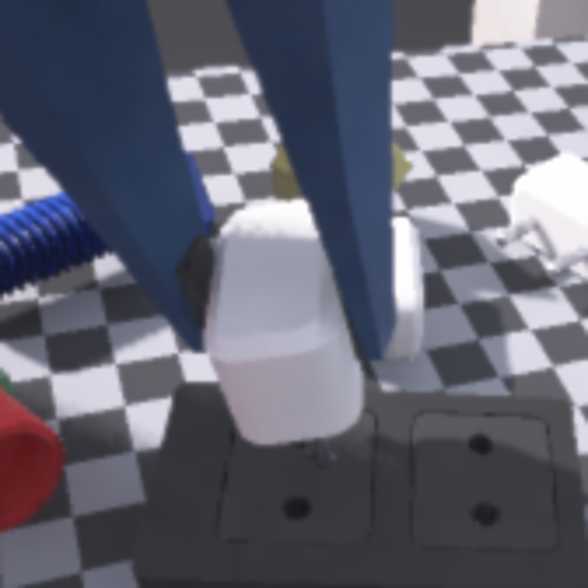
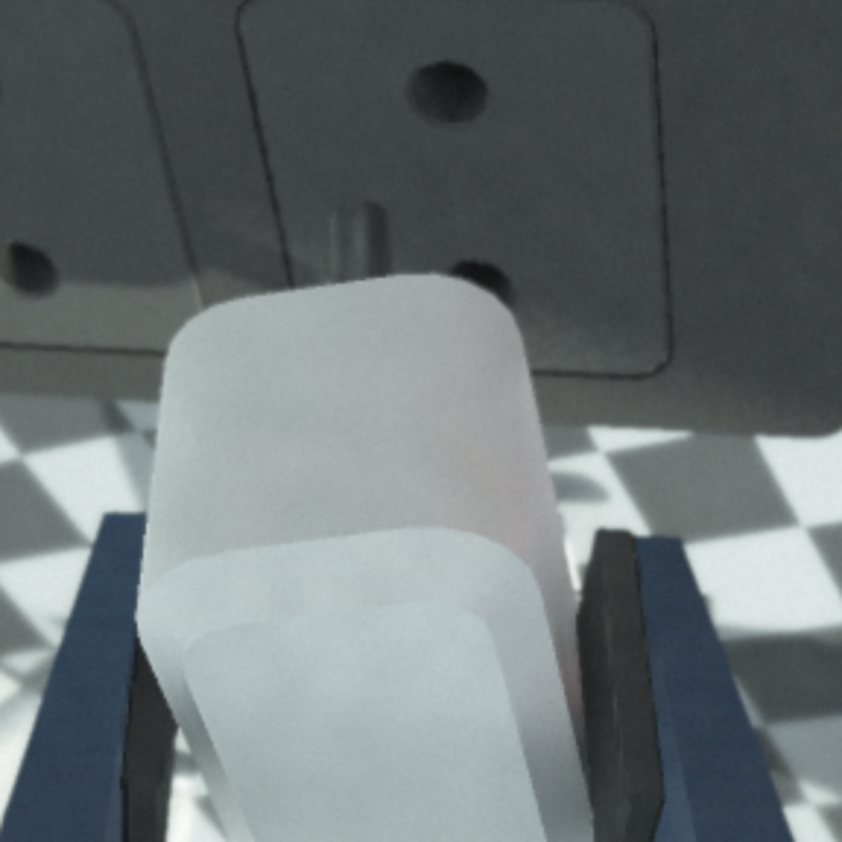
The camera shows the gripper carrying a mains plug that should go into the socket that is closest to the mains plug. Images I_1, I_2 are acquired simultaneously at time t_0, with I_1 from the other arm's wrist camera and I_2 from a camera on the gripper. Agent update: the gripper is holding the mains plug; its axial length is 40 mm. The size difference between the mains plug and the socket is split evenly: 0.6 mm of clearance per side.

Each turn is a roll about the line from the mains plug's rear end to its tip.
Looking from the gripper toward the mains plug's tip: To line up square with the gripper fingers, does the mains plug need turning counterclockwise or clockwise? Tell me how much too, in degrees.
clockwise, 15°
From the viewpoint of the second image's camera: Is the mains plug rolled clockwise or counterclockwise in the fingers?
counterclockwise
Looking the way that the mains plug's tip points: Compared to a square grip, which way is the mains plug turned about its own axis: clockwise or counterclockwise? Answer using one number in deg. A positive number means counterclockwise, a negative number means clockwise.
15
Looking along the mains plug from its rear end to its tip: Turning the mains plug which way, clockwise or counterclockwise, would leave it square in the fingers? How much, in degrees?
clockwise, 15°
